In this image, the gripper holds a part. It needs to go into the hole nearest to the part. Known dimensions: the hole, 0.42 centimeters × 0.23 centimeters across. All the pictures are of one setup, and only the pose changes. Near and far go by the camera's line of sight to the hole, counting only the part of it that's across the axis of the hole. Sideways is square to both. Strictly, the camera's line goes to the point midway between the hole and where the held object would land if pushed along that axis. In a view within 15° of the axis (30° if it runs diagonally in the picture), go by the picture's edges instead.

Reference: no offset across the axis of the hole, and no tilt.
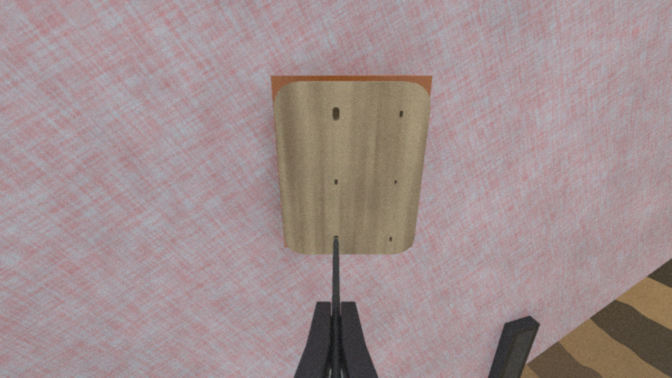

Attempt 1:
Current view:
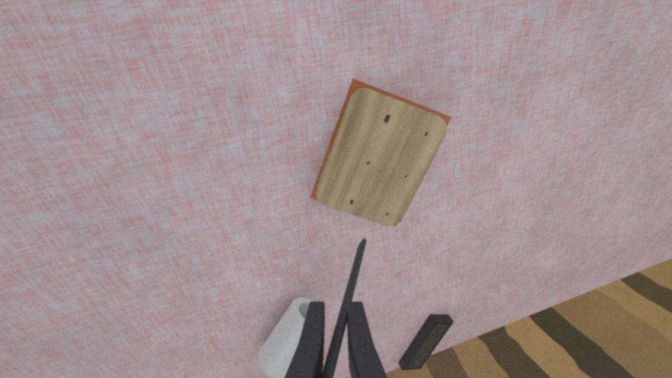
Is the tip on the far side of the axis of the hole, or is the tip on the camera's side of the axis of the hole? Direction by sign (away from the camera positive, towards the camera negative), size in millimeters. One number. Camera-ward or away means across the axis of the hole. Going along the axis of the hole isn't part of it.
-8.6
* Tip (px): (363,239)

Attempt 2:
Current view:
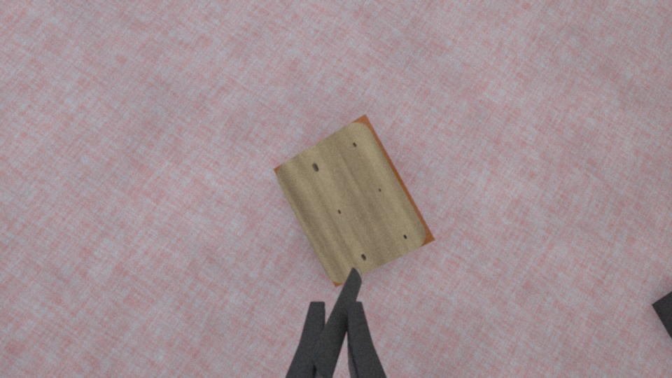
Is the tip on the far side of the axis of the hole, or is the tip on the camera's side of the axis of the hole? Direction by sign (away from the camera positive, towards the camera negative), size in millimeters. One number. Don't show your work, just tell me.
0.1
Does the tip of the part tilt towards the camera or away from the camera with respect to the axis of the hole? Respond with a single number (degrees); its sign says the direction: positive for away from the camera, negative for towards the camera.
0.0
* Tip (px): (358,272)

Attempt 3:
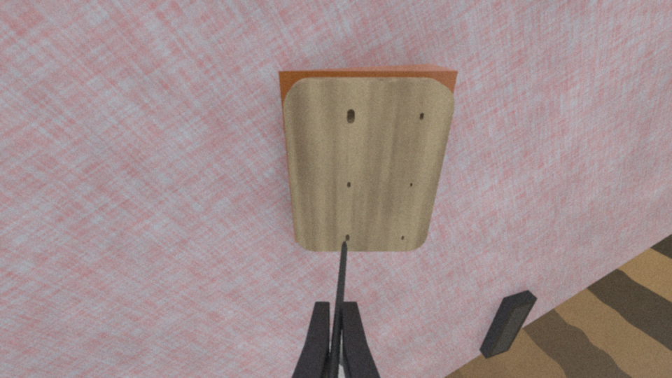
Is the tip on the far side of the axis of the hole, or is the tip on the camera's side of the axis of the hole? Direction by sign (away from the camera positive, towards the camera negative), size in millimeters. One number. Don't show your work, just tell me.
3.0
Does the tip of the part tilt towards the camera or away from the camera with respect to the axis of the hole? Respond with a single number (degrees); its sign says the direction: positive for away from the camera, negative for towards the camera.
11.0
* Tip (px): (344,243)

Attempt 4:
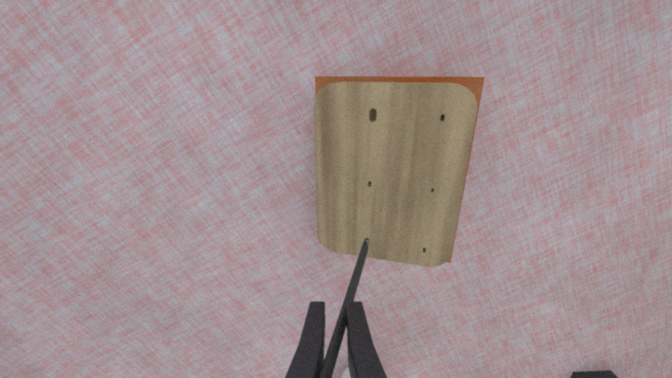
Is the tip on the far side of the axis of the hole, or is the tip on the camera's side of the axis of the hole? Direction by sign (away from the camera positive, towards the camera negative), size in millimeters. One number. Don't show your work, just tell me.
0.0
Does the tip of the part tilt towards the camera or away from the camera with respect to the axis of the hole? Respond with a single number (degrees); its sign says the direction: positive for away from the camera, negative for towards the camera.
0.0
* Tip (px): (366,242)

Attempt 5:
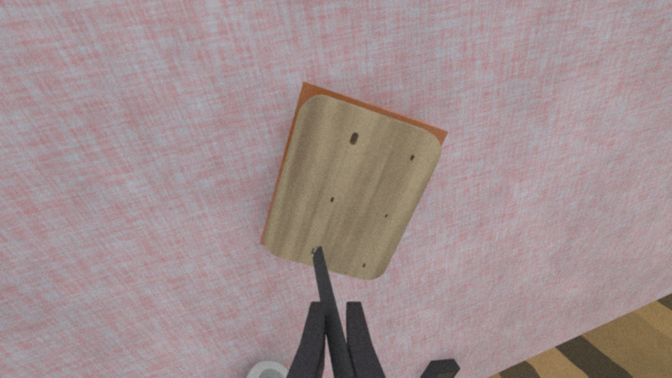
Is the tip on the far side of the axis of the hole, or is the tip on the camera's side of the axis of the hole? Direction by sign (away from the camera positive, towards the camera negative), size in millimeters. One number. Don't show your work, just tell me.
-3.5
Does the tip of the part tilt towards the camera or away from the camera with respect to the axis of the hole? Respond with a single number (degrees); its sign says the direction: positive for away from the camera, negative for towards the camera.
6.2
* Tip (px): (316,248)

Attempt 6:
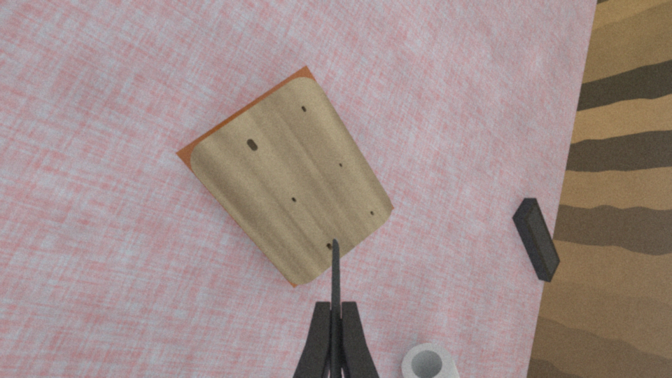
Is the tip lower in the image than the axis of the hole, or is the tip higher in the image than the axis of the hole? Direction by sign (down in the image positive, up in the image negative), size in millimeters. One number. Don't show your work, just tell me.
-3.4
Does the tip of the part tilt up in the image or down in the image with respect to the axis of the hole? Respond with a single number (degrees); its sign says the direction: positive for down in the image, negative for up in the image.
-10.7
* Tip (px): (335,240)

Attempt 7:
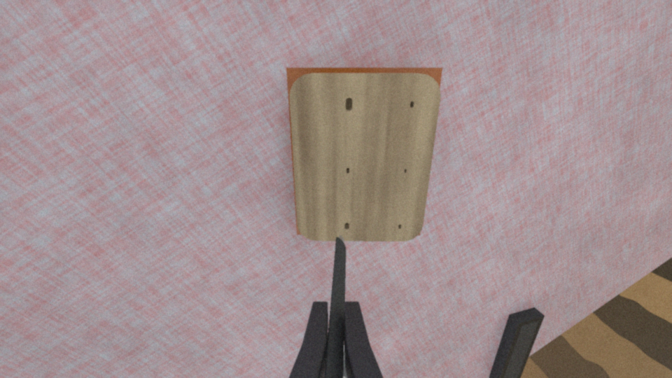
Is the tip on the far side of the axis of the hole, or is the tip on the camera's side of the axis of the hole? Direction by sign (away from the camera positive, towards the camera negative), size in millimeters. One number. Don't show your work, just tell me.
1.6
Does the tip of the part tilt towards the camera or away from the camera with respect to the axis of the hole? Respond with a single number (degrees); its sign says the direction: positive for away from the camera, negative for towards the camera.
-1.1
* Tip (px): (341,237)
